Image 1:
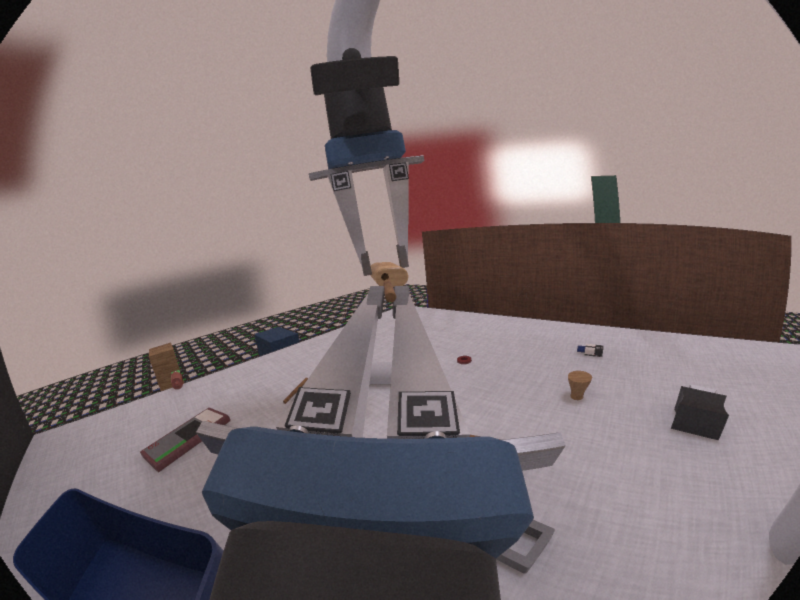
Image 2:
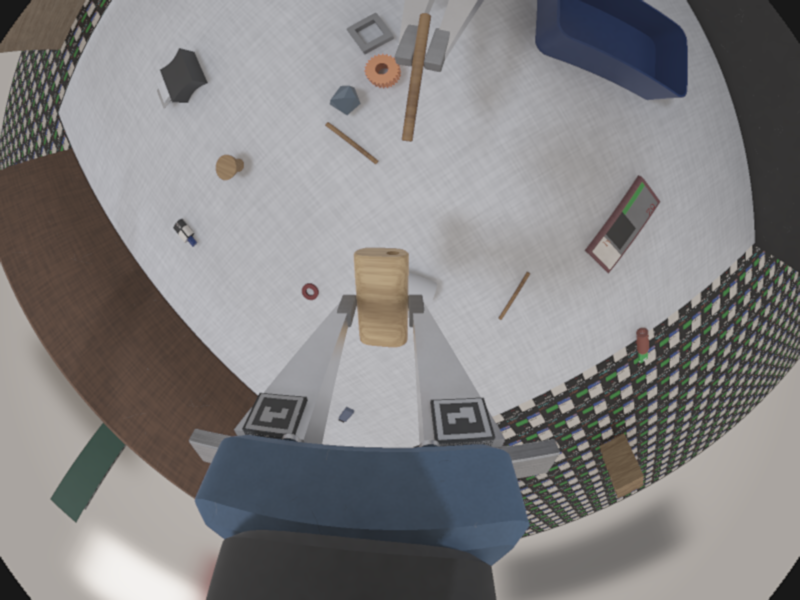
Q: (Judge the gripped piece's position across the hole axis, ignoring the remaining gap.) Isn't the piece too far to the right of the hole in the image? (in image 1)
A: No
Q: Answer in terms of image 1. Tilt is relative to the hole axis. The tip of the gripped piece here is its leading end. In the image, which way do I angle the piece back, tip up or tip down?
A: Tip up
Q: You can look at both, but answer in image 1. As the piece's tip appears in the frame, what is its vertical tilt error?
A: Tip tilted down
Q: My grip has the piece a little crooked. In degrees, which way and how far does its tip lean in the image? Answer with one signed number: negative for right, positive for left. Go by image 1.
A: -8°
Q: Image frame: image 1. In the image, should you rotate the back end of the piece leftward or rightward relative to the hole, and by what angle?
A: Rightward, 8°
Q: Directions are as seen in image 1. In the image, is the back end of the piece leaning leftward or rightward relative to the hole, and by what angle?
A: Leftward, 8°
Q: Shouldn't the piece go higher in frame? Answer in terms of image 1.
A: No
